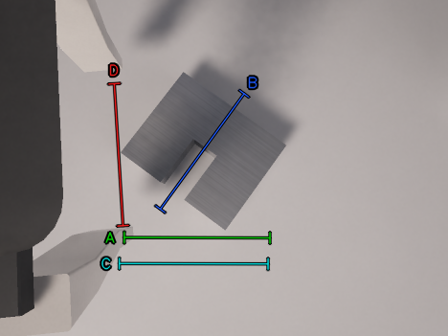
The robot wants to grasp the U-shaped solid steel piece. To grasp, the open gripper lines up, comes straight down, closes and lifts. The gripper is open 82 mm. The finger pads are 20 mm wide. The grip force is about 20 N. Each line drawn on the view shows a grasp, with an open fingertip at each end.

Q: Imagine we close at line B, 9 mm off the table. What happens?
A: It's held firmly, and lifts cleanly.
